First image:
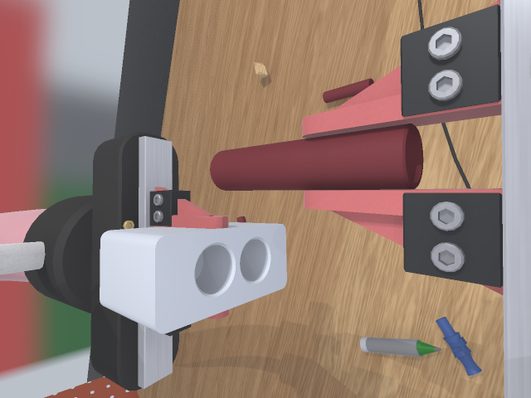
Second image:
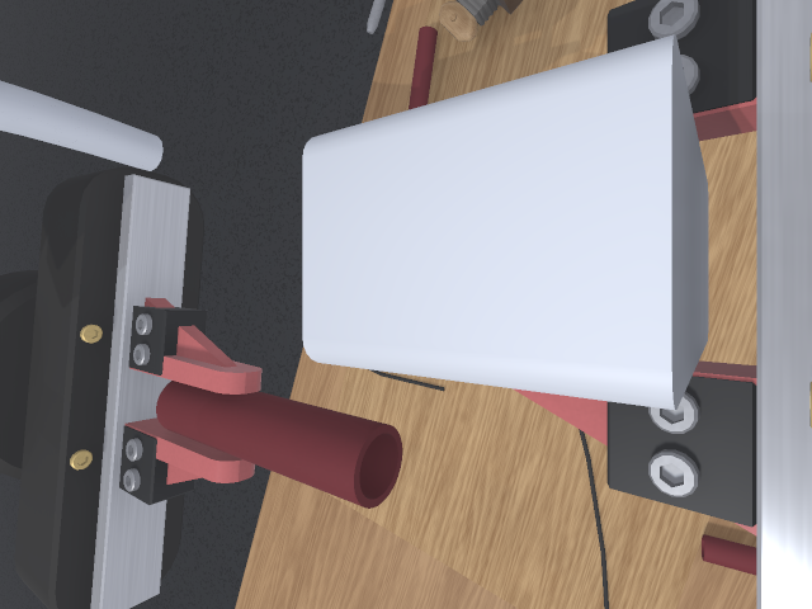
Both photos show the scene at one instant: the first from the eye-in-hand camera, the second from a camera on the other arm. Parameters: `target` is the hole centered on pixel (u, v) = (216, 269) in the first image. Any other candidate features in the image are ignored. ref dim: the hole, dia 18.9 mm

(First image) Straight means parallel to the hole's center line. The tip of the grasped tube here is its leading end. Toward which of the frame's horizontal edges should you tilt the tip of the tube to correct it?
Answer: Toward the bottom edge

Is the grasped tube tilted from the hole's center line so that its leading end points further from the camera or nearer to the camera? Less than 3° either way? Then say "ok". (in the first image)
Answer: ok

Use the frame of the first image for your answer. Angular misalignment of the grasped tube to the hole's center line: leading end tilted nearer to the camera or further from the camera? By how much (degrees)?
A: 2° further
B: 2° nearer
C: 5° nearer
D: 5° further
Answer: A

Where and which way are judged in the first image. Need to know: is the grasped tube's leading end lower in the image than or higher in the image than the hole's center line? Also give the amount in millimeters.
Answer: 38.1 mm higher
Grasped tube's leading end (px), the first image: (226, 170)
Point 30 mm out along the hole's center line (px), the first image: (277, 280)
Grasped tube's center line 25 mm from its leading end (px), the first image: (276, 166)
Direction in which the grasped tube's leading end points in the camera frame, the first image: [-0.75, 0.01, 0.67]
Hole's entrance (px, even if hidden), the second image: (411, 263)
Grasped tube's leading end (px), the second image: (380, 465)
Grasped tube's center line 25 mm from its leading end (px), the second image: (289, 436)
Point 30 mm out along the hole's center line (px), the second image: (300, 268)
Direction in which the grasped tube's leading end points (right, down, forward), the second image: [0.83, 0.04, -0.55]
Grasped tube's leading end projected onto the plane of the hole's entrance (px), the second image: (409, 474)
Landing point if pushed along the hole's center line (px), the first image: (214, 172)

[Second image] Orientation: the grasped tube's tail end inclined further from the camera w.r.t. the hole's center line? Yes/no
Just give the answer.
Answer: No
